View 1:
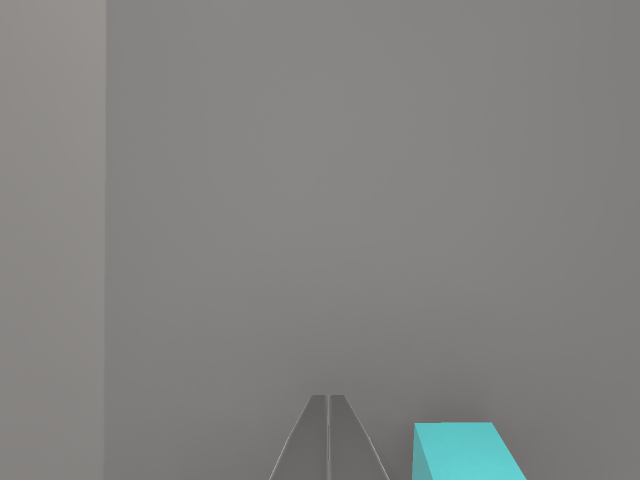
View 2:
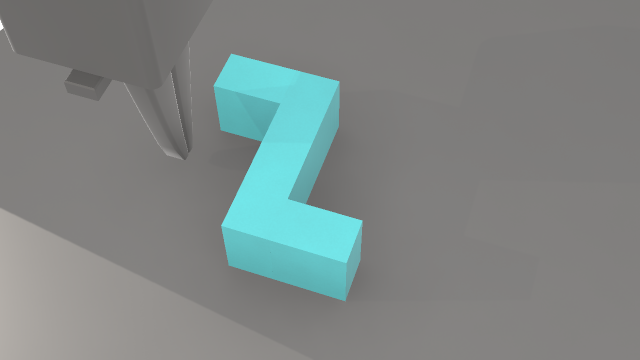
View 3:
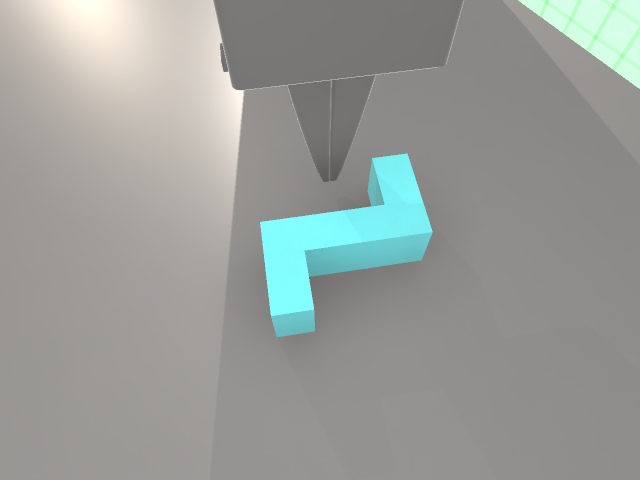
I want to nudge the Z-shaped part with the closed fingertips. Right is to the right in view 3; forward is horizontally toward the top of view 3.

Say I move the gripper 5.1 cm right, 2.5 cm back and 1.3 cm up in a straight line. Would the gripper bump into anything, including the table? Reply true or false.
true
